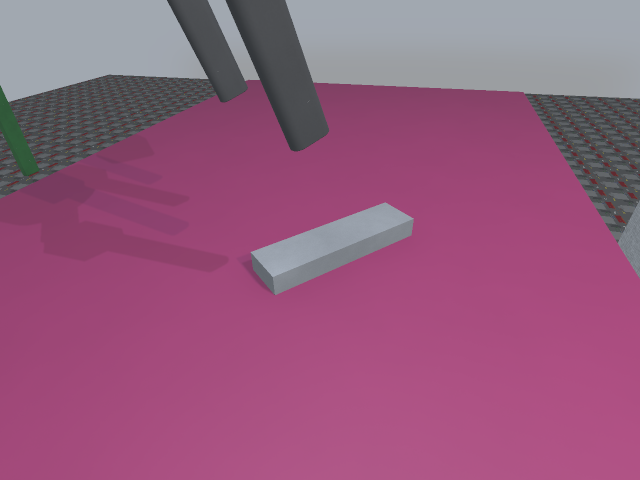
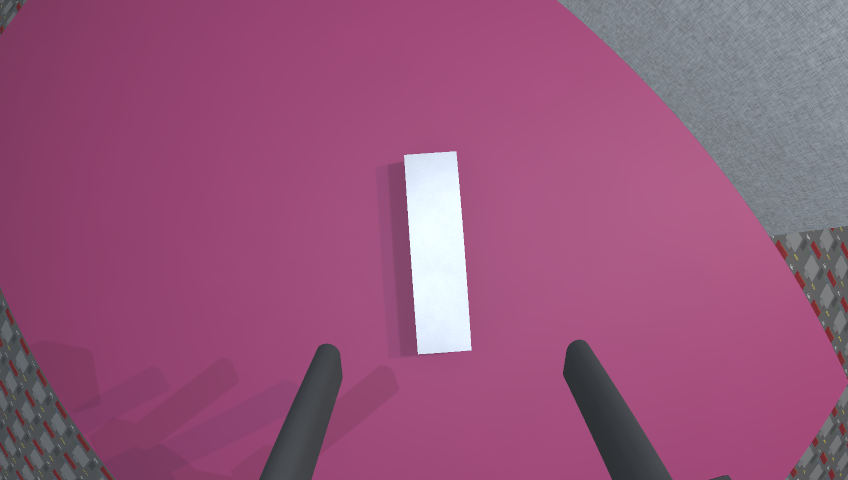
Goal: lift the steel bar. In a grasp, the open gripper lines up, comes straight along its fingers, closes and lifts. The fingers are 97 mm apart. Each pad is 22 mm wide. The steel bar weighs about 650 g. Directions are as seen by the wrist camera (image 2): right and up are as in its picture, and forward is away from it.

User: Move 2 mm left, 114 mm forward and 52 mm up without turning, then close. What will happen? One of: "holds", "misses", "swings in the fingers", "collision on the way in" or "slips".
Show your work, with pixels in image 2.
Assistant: Open fingertips: (368, 243) and (510, 242)
Their height above the table: 13 mm
Way in: clear.
The fingers overlap it by 8 mm from their tips.
Width at the pads: 36 mm
Once gripped, the pads press on it head-on.
Weight: about 650 g
Center of mass: (437, 252)
The pads can hold that.
Answer: holds

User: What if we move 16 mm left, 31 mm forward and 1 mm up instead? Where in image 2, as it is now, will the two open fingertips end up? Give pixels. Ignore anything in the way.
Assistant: (322, 345) and (515, 344)

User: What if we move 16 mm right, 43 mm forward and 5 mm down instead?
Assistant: (386, 352) and (567, 347)

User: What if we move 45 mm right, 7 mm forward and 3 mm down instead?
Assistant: (446, 367) and (645, 355)

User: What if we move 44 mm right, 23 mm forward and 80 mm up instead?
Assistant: (441, 184) and (631, 186)

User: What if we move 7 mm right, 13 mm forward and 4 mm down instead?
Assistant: (363, 365) and (570, 360)

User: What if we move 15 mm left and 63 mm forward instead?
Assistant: (337, 333) and (505, 332)

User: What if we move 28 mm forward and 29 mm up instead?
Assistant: (351, 291) and (548, 288)

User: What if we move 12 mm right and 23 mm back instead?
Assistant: (360, 383) and (609, 374)
